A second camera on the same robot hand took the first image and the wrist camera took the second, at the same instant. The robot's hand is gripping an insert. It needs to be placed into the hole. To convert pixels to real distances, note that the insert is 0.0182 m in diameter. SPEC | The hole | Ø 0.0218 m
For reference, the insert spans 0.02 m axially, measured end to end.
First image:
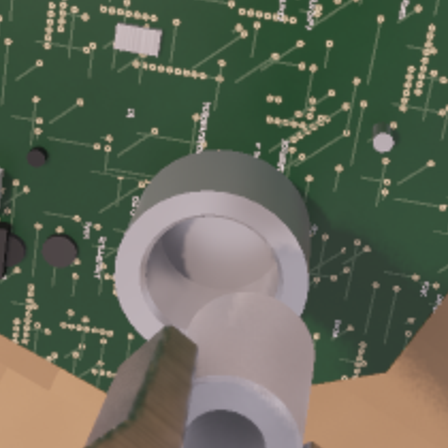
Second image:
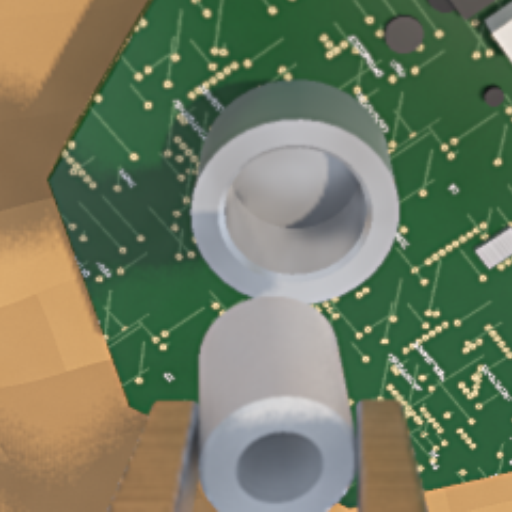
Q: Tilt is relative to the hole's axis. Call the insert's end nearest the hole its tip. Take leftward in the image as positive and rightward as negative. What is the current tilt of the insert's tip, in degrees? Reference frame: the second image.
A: 4.7°
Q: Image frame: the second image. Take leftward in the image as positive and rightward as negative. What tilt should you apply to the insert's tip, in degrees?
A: -4.7°
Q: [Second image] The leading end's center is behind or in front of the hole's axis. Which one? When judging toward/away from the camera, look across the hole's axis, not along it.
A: behind
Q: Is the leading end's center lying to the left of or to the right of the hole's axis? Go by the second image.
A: left
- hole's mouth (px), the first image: [211, 280]
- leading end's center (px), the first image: [248, 352]
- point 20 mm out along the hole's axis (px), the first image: [193, 355]
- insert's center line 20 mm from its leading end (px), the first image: [224, 446]
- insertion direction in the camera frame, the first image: [0.04, -0.26, 0.97]
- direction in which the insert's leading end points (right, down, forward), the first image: [0.09, -0.20, 0.98]
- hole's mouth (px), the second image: [295, 215]
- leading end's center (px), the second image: [269, 355]
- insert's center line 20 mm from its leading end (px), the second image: [279, 466]
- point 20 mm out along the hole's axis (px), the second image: [296, 290]
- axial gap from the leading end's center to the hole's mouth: 23.1 mm
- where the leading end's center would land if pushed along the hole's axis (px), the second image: [272, 261]
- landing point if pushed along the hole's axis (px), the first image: [261, 265]
